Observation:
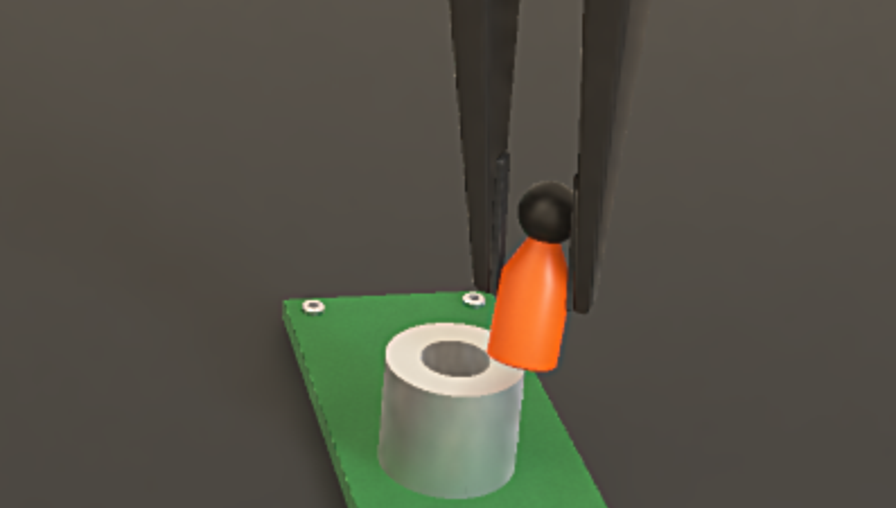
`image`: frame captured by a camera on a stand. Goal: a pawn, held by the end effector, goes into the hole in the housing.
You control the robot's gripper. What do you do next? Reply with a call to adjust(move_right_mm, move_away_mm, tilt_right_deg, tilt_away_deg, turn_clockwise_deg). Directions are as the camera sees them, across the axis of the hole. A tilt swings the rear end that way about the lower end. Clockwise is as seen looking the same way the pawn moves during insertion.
adjust(-12.2, 5.8, -5, -16, 0)
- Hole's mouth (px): (455,358)
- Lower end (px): (520,360)
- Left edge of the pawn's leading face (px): (488,354)
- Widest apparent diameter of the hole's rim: 70 px
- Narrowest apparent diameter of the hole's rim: 36 px
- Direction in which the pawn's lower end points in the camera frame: [-0.18, 0.98, 0.09]
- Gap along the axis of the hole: 4.6 mm
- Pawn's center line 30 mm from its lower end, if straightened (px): (535,216)
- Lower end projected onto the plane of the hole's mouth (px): (518,382)
